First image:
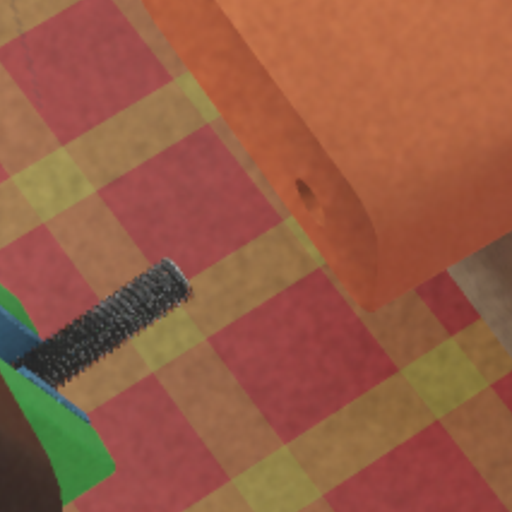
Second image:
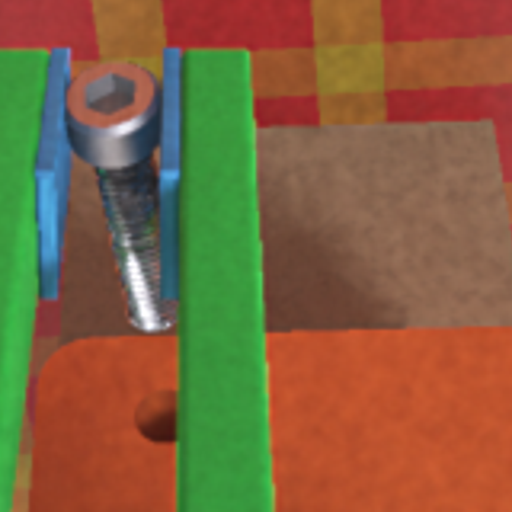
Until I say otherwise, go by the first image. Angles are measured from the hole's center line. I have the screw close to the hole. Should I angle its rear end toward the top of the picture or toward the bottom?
Top

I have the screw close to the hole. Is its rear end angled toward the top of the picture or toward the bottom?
Bottom

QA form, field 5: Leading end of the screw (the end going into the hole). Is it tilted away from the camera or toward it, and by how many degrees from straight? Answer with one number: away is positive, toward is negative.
2°
